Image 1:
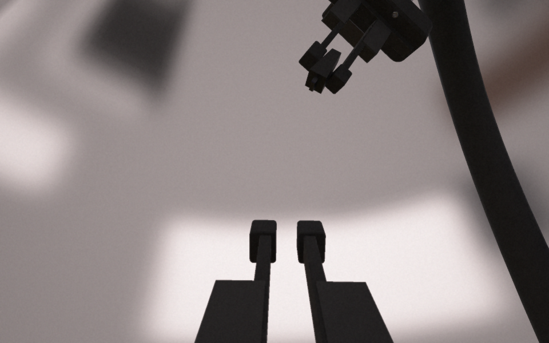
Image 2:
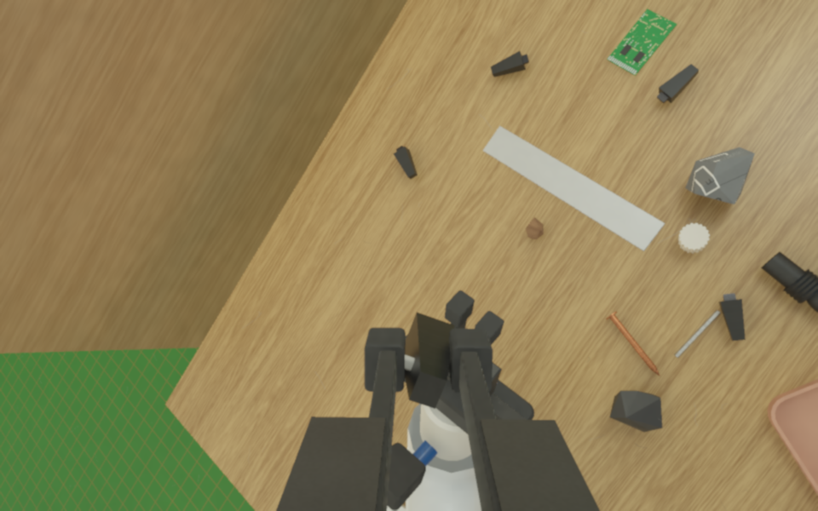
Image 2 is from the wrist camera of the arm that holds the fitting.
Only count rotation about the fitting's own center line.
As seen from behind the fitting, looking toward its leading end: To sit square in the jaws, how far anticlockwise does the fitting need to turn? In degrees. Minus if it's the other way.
19

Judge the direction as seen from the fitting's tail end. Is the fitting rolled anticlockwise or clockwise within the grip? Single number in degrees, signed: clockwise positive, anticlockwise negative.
19

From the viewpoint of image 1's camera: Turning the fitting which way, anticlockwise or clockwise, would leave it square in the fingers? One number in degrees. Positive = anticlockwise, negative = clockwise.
-19
